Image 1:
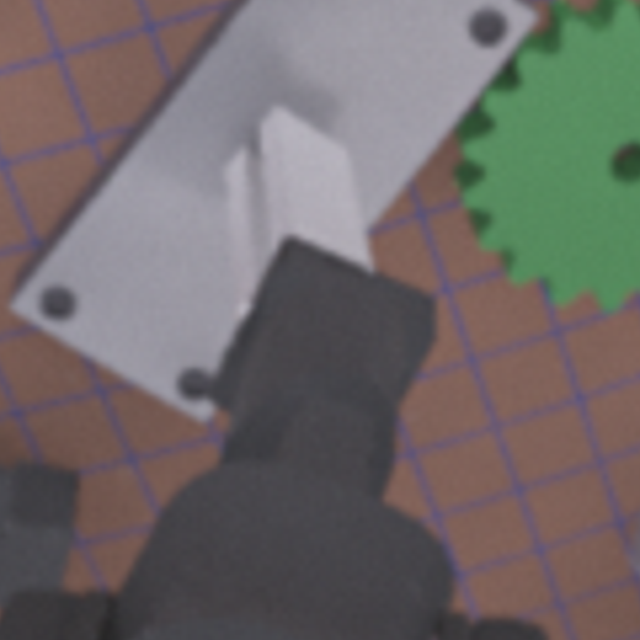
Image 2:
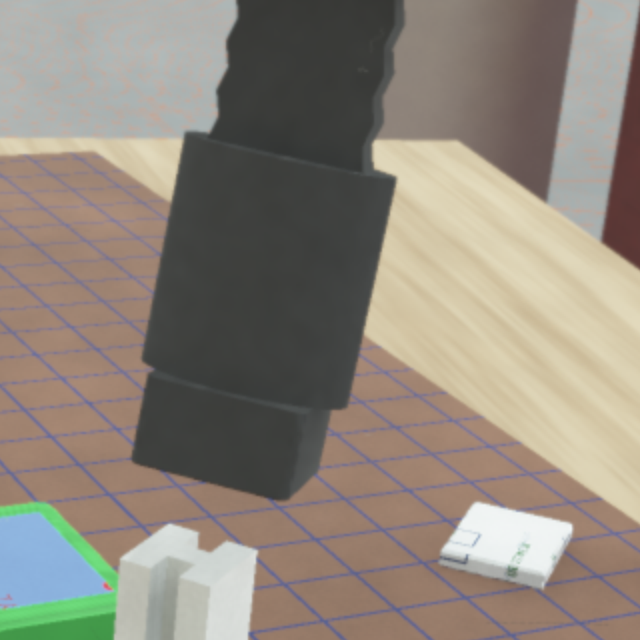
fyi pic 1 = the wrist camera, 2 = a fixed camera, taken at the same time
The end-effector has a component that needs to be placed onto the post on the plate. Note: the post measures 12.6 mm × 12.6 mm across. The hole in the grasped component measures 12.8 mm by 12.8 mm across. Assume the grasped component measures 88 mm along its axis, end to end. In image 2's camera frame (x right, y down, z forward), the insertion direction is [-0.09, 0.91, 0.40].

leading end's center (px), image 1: (327, 332)
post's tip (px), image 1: (306, 306)
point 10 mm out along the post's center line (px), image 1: (312, 346)
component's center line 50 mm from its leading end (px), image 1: (289, 539)
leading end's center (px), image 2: (226, 467)
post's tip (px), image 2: (189, 554)
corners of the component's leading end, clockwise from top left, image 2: (127, 462), (171, 433), (320, 471), (286, 503)
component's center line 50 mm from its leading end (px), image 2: (311, 55)
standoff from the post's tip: 12.5 mm
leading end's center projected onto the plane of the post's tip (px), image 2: (217, 560)
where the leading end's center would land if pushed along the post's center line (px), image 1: (319, 282)
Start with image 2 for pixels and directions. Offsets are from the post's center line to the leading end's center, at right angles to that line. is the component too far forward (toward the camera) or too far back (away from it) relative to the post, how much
too far forward, 0.9 mm
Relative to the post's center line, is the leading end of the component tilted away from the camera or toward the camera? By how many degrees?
toward, 10 degrees
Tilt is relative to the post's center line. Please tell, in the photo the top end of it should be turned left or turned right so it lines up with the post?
left
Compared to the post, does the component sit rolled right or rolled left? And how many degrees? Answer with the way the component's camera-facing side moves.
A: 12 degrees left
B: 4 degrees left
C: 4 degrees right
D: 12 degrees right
D
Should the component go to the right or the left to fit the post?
It should go to the left.
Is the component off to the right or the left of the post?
It's off to the right.
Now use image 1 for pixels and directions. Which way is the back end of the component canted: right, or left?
It's canted left.
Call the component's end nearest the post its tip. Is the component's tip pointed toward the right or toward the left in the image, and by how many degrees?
Toward the right, 7°
